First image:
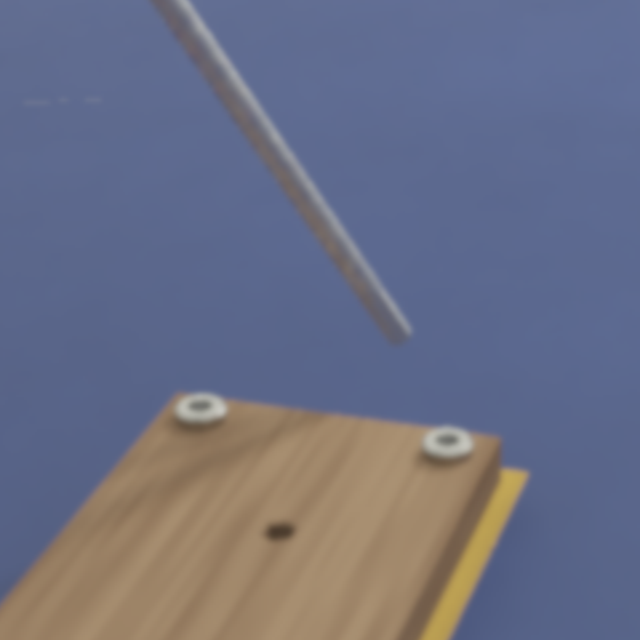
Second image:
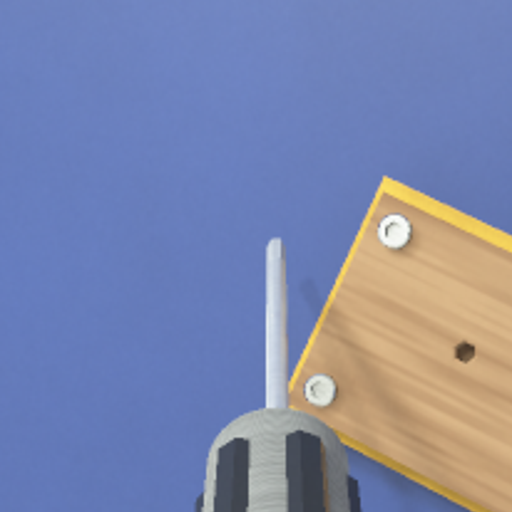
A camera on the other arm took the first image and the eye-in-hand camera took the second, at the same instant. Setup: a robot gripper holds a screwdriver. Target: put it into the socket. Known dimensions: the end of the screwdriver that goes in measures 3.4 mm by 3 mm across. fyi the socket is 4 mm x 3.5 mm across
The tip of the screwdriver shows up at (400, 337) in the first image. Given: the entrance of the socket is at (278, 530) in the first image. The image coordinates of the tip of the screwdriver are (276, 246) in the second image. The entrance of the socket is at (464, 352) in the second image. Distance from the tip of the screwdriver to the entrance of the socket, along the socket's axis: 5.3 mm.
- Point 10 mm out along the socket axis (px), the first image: (275, 456)
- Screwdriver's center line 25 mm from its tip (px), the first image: (319, 219)
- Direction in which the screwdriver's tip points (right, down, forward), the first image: [0.32, 0.60, 0.73]
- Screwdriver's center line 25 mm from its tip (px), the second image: (276, 298)
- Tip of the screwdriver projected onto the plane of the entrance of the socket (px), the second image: (285, 249)
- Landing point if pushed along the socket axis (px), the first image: (401, 372)
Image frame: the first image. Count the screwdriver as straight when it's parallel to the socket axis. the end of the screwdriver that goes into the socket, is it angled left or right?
right
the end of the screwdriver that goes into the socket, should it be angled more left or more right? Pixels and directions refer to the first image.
left
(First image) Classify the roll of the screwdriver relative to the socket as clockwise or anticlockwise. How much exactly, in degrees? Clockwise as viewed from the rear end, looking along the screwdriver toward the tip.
Hard to tell from this view: somewhere between 6° anticlockwise and 38° anticlockwise. I'd look again from closer, or from another side.
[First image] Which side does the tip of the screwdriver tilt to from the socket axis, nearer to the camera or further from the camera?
Further
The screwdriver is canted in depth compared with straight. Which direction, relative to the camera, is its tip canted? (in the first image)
Away from the camera
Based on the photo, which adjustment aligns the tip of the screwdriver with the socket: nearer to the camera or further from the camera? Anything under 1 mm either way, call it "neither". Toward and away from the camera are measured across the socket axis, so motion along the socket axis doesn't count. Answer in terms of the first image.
Nearer
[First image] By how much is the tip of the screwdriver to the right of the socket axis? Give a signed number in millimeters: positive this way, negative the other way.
15.7
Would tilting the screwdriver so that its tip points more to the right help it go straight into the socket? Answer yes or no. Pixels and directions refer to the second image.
yes
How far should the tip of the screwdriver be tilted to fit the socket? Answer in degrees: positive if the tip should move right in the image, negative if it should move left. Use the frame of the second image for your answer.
+17°
